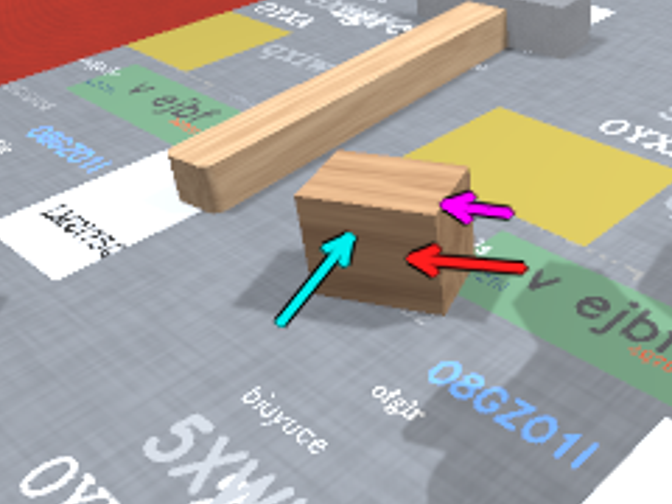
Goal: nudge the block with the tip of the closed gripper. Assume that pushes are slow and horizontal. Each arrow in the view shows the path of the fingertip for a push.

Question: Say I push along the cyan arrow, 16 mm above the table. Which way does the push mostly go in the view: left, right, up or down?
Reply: up

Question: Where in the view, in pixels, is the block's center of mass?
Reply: (390, 230)

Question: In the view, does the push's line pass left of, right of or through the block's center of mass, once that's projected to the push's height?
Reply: Left of it

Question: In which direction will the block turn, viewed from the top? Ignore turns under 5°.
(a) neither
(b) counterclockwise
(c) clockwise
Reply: c
